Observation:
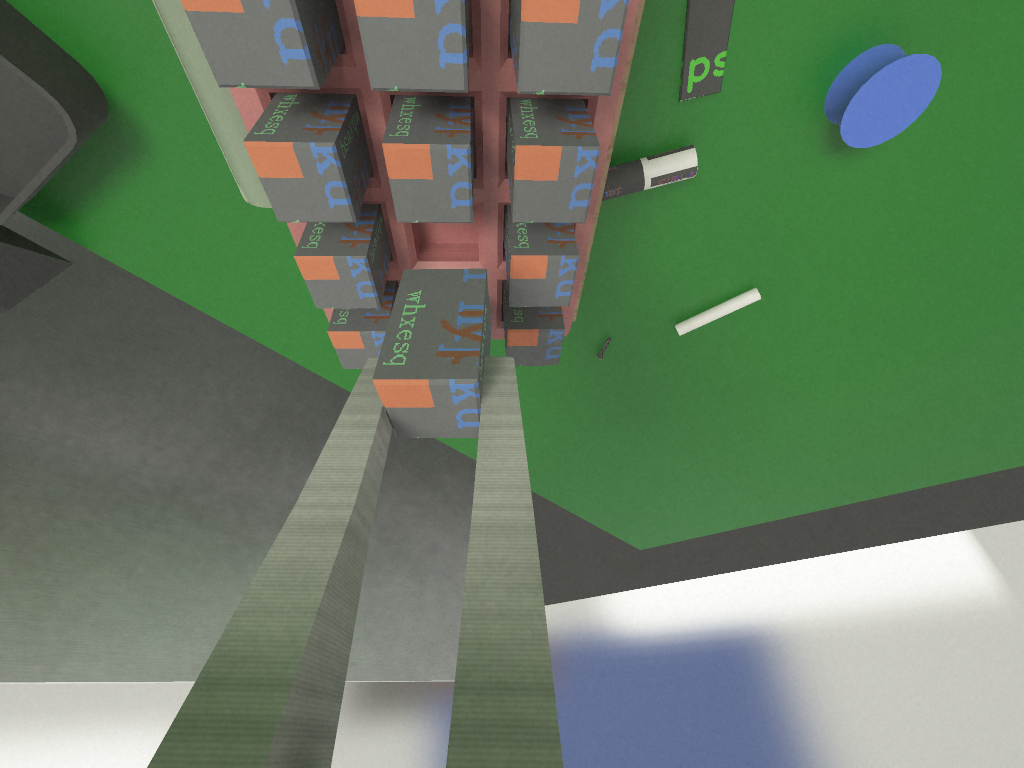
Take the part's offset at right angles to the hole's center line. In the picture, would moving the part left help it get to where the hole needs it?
Yes

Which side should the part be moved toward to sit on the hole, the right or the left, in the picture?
left

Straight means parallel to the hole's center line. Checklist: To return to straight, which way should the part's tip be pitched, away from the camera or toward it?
The tip should be pitched 2° toward the camera.

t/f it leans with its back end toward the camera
true

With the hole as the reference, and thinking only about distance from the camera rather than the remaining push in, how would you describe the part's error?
Closer to the camera than the target

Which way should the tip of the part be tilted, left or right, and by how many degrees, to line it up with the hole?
Left, 4 degrees

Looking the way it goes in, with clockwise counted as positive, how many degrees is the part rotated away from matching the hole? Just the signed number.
-3

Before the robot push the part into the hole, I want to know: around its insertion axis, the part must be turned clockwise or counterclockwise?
Clockwise

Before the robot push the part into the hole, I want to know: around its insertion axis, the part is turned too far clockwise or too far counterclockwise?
Too far counterclockwise
